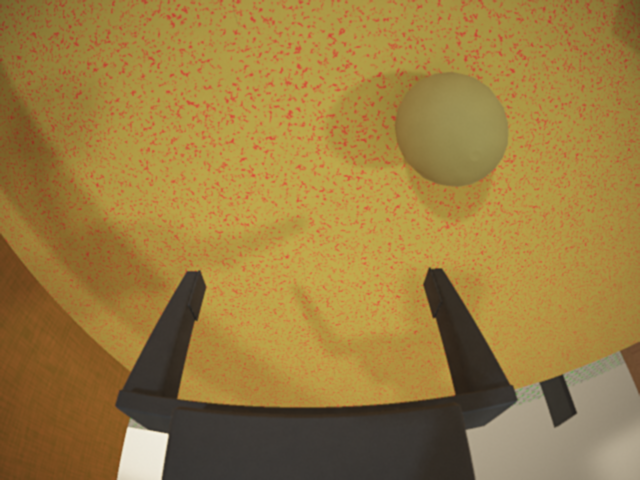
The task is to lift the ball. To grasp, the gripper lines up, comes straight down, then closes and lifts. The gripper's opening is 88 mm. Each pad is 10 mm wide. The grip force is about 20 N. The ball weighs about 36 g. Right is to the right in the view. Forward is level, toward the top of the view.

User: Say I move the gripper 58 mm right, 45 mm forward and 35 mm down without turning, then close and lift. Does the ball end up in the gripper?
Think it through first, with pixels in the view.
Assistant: Open fingertips: (350, 128) and (537, 144)
Their height above the table: 29 mm
Way in: clear.
The fingers overlap it by 20 mm from their tips.
Width at the pads: 47 mm
Once gripped, the pads press on it about 10° from head-on.
Weight: about 36 g
Center of mass: (451, 129), 1 mm horizontally from the middle of where it's gripped
The pads can hold that.
Answer: Yes
